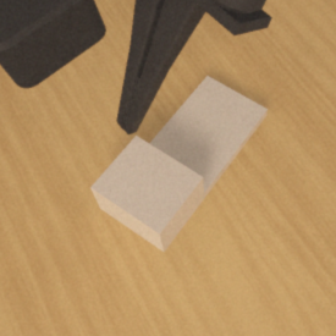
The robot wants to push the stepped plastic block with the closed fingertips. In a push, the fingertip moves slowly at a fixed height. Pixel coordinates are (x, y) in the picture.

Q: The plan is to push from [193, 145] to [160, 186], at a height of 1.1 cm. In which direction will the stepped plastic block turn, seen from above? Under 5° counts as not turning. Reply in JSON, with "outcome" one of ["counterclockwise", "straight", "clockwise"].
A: {"outcome": "straight"}
